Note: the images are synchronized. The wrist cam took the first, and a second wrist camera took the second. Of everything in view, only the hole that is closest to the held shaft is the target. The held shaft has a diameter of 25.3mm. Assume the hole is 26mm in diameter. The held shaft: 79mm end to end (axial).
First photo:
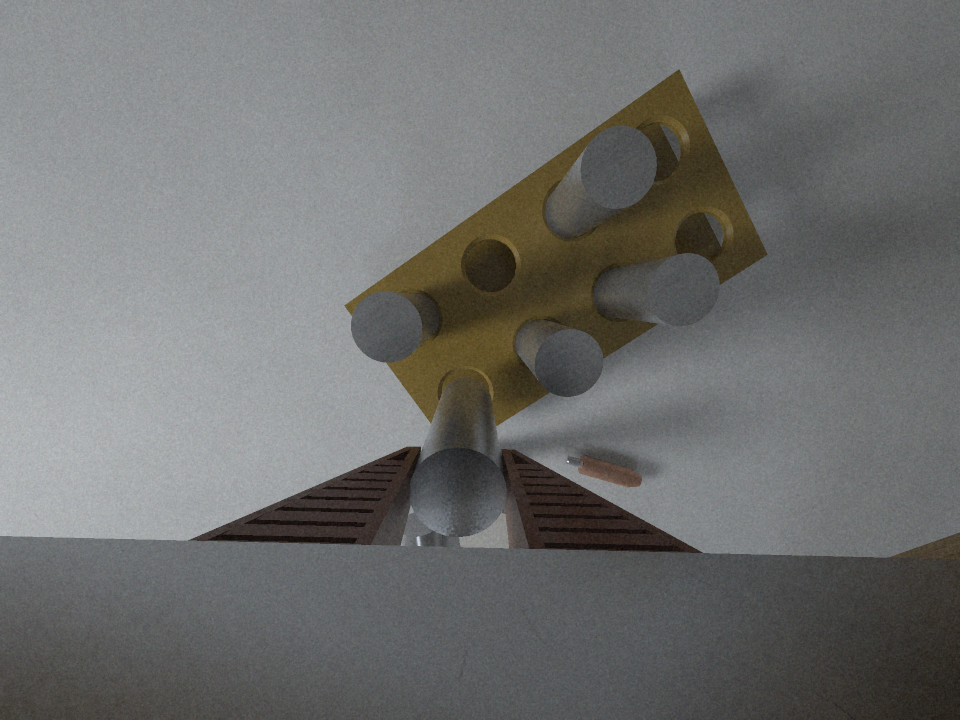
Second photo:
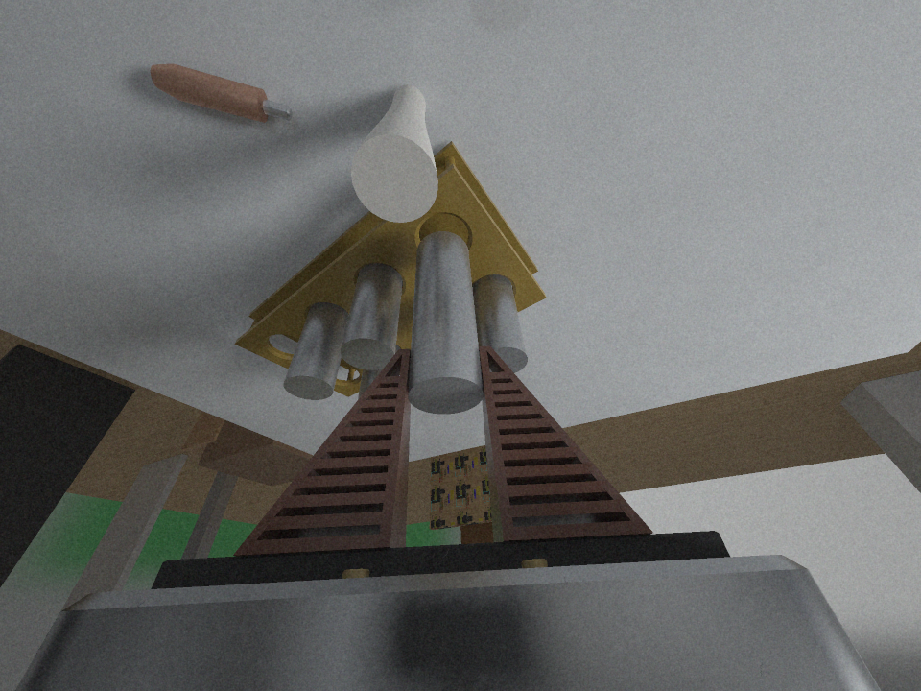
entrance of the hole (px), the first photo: [465, 393]
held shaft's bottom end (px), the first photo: [466, 402]
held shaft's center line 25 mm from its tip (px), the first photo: [464, 420]
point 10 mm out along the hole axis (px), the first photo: [464, 398]
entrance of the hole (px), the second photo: [443, 239]
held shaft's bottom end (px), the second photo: [442, 254]
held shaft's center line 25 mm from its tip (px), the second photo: [443, 289]
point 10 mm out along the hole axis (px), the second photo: [444, 250]
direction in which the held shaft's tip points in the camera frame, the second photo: [-0.05, -0.79, 0.62]
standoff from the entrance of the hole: 13.9 mm
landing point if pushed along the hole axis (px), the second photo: [442, 238]
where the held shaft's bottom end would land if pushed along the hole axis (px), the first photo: [466, 394]
